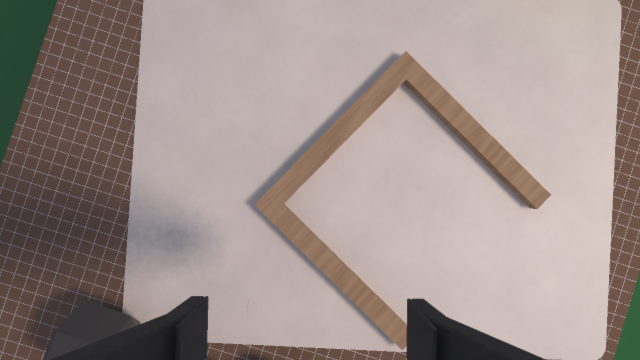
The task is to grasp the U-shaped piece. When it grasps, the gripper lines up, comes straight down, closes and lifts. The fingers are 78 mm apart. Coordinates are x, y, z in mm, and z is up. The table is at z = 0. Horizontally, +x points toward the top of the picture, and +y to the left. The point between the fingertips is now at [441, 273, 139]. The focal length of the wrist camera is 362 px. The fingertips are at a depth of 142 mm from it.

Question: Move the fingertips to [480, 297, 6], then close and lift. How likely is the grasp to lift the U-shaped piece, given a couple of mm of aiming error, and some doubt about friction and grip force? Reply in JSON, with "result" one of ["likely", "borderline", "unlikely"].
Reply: {"result": "likely"}

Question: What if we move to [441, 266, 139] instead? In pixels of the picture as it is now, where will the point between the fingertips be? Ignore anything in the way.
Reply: [328, 327]

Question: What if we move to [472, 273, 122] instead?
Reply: [308, 241]

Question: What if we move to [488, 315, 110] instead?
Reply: [221, 205]
